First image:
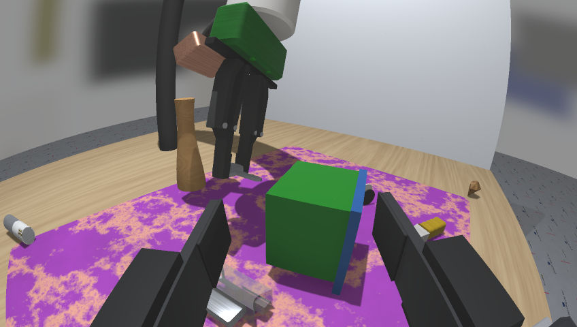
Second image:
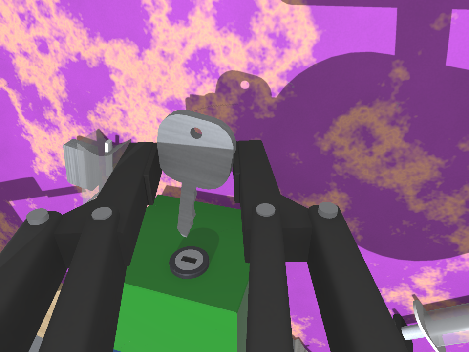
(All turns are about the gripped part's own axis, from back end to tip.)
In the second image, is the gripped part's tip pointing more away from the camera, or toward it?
away

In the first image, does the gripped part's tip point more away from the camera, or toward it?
toward

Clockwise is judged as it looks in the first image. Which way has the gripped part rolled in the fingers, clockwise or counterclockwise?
counterclockwise

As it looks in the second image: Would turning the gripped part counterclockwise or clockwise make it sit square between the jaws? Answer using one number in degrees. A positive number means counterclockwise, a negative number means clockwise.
16

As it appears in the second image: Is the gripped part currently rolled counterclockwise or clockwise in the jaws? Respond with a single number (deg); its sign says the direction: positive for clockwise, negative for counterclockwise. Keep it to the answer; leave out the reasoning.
16
